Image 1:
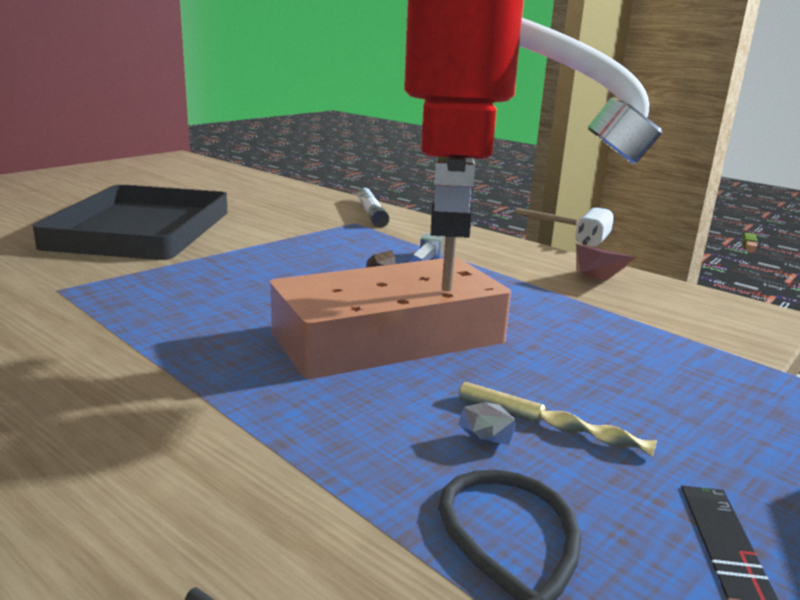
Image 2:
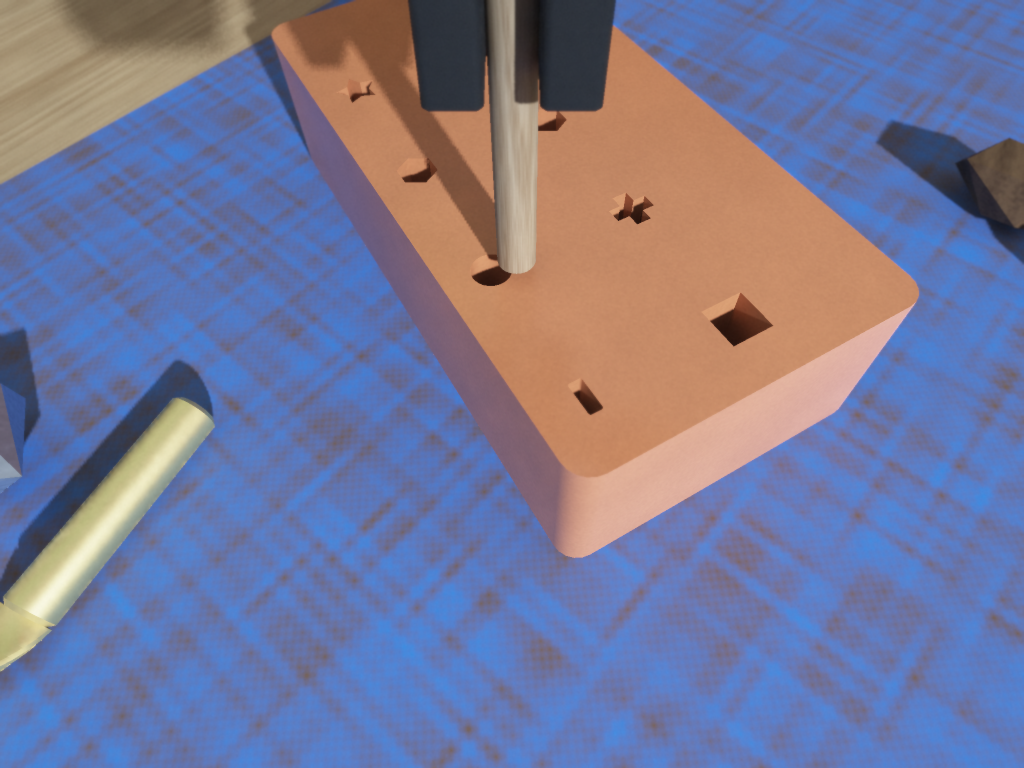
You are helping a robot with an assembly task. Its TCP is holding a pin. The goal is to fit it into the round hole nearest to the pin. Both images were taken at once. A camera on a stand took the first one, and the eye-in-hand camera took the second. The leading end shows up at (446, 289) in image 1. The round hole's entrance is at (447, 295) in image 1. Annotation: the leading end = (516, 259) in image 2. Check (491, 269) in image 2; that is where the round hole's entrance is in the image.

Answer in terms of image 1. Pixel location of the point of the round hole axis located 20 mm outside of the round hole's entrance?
(449, 265)
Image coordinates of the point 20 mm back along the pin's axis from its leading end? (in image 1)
(449, 259)
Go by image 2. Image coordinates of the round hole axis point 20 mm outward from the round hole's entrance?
(485, 182)
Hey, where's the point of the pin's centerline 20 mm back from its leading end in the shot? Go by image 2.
(515, 169)
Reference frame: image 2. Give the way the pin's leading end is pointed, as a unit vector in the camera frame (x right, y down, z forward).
[0.02, 0.54, 0.84]
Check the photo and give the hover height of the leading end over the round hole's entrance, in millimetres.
2.1 mm
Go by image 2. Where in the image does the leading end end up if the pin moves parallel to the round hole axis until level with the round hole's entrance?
(516, 267)
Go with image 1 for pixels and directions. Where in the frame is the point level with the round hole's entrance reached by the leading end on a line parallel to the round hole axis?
(446, 292)
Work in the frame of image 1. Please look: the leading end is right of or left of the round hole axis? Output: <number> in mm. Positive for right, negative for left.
-0.7
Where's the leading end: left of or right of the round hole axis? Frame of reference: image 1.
Left
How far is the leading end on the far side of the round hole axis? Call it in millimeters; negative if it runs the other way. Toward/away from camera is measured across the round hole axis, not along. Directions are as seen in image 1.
4.6
